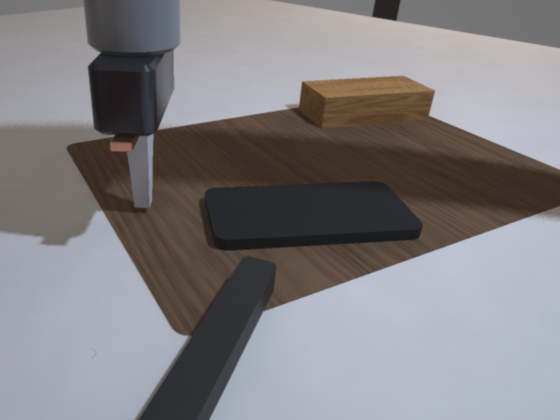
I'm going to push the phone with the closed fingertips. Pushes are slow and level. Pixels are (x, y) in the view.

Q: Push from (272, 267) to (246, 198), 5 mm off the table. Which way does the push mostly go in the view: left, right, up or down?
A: up

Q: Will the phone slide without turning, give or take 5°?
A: No.
